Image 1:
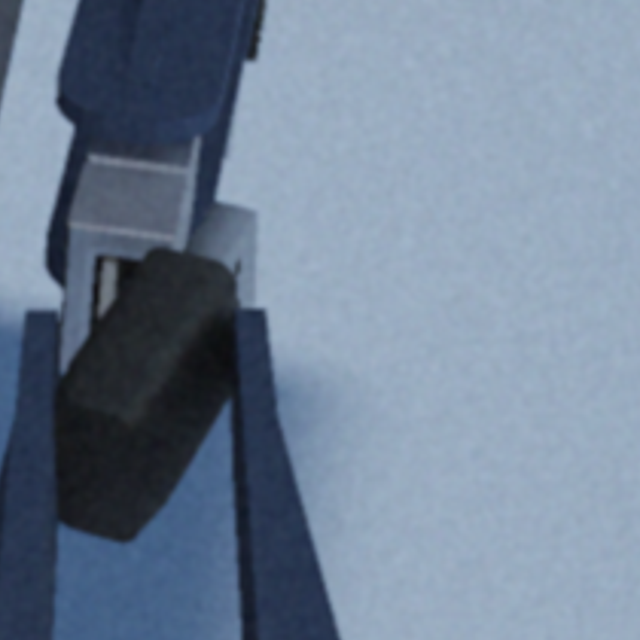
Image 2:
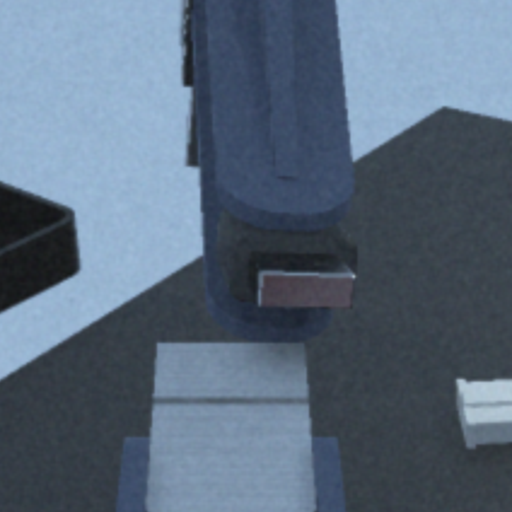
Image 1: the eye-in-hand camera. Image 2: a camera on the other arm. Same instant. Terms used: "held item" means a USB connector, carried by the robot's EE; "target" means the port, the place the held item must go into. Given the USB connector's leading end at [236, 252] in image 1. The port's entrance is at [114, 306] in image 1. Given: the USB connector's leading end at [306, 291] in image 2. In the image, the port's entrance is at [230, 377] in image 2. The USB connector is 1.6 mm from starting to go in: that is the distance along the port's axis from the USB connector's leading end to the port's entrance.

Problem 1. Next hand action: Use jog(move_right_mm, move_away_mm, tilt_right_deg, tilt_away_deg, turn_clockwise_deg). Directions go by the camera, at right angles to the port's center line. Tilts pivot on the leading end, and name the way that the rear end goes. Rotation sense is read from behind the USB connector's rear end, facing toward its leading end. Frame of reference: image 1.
jog(-11.2, 10.3, 16, -7, 4)

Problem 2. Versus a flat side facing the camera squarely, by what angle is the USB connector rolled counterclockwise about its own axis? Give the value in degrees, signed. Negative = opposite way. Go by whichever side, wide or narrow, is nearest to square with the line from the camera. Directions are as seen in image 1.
25
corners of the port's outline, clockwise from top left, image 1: [94, 252], [143, 259], [133, 359], [86, 352]
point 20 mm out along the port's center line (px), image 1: [87, 420]
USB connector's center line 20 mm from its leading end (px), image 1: [159, 370]
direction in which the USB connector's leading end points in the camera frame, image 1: [0.39, -0.55, 0.74]
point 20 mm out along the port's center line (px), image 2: [230, 298]
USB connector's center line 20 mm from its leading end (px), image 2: [285, 255]
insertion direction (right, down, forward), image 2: [0.00, 0.56, -0.83]
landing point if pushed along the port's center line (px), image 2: [307, 297]
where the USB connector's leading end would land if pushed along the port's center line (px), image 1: [237, 244]
